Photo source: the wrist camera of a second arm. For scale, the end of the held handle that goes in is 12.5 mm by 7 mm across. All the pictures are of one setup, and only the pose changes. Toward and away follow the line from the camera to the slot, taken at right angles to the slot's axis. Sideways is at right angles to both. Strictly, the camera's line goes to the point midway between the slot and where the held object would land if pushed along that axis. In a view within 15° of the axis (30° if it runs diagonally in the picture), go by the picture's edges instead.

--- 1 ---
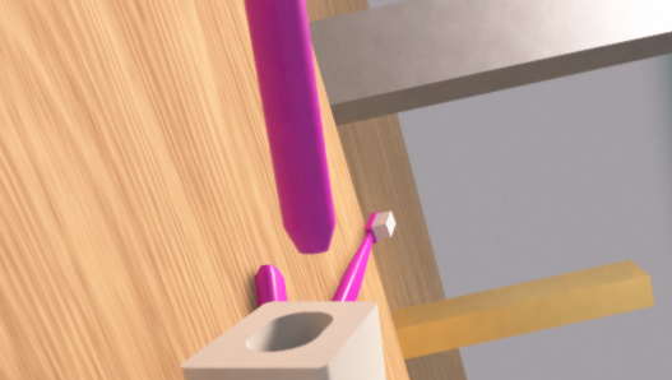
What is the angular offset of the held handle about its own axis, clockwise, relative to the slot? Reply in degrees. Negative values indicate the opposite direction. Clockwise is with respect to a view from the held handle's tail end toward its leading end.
-23.2
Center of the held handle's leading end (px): (313, 248)

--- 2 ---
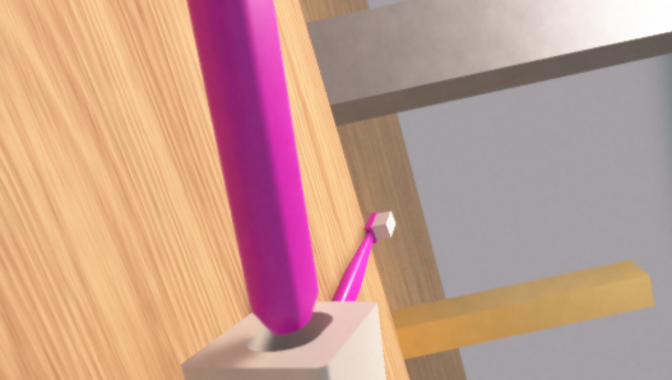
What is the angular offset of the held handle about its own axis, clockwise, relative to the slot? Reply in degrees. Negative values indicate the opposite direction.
0.0
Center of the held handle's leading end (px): (291, 324)

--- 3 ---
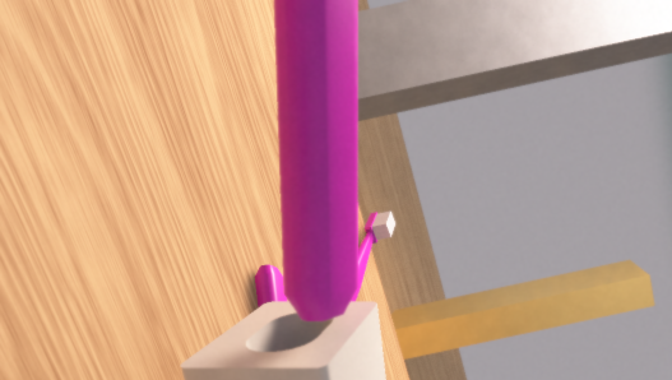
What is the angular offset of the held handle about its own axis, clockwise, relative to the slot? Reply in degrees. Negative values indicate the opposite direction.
14.8
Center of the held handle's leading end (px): (323, 315)

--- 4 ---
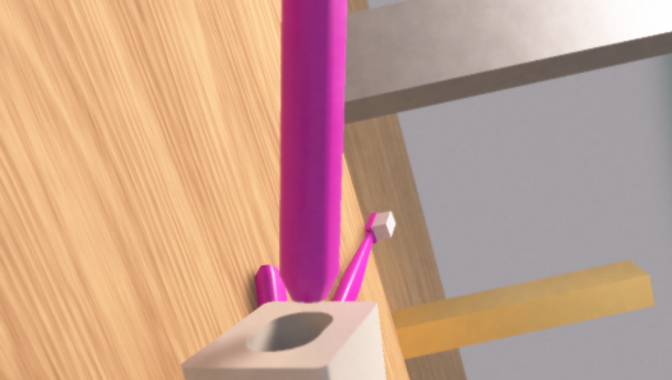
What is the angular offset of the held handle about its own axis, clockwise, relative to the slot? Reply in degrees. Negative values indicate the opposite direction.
-5.6
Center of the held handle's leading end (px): (310, 298)

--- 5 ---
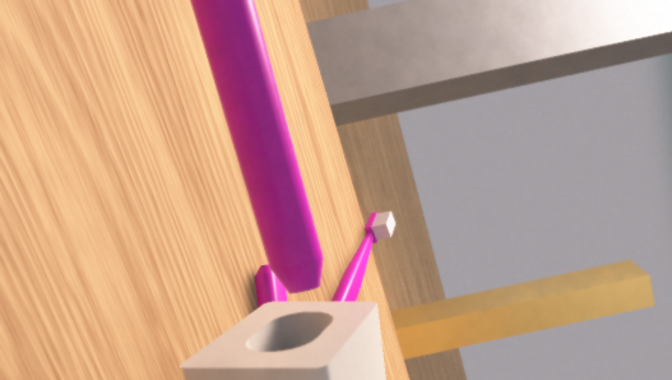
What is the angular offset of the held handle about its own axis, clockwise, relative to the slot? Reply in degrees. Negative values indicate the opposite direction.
-26.7
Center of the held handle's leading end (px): (304, 288)

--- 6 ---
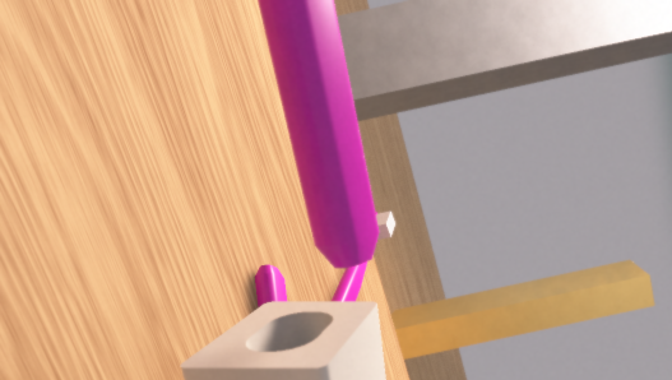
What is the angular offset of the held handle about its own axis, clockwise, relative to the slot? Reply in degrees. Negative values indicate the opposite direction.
11.9
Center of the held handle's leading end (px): (353, 263)
